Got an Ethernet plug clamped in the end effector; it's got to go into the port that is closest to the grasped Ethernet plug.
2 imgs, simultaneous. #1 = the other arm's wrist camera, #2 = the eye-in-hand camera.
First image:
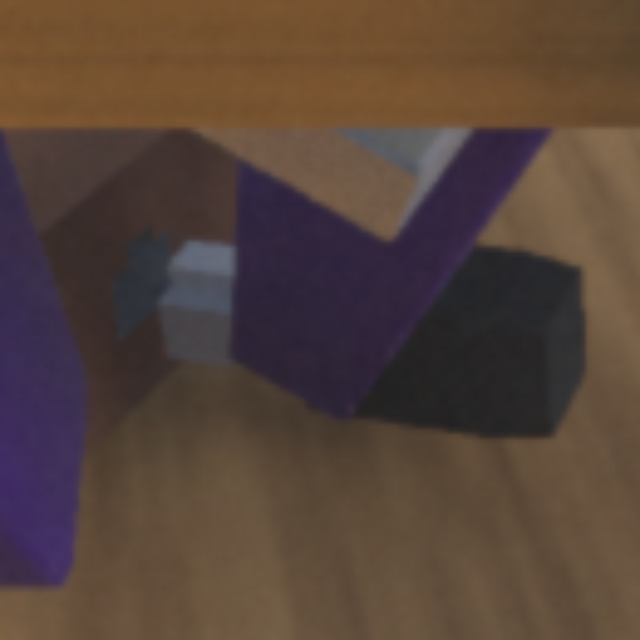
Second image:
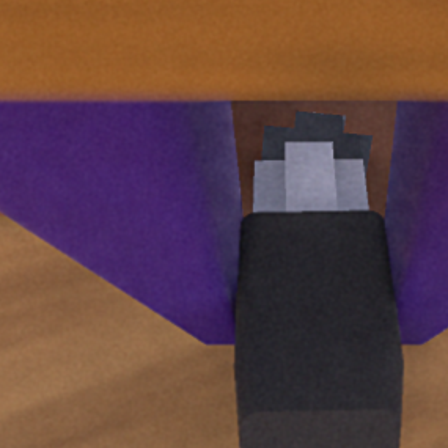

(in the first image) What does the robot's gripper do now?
Swing the Ethernet plug's rear end 3° down in the image, pivoting on its tip. Turn it 6° clockwise, as seen from its rear end. Move the Ethernet plug 1 mm up in the image. Then slide it straight in.
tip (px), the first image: (185, 299)
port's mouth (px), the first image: (144, 285)
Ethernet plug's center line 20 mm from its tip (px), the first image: (366, 324)
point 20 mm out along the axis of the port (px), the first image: (321, 320)
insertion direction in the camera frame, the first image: [-0.94, -0.21, 0.27]
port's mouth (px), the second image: (315, 157)
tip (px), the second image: (308, 184)
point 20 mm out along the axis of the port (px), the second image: (315, 272)
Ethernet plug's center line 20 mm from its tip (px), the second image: (313, 301)
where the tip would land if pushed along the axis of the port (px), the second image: (309, 158)
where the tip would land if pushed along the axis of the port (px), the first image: (141, 290)
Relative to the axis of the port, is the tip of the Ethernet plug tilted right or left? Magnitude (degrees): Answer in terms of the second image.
2° left
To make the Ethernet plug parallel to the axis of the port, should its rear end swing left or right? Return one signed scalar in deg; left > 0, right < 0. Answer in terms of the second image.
+2
